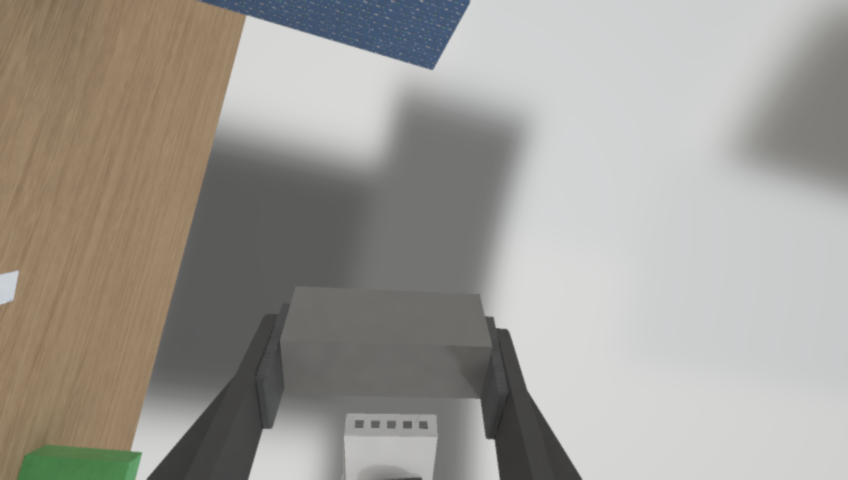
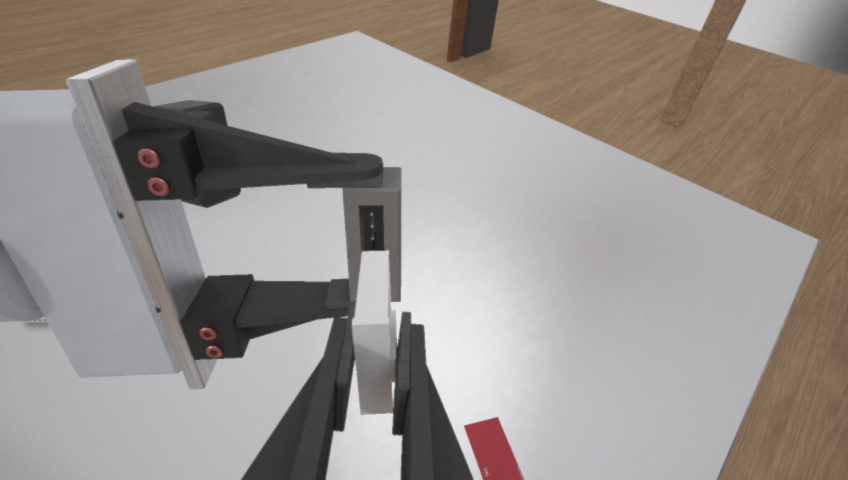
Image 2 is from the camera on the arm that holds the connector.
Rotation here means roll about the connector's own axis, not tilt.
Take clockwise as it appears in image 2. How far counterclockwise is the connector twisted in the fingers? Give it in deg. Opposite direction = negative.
7

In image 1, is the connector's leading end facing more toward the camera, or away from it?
Toward
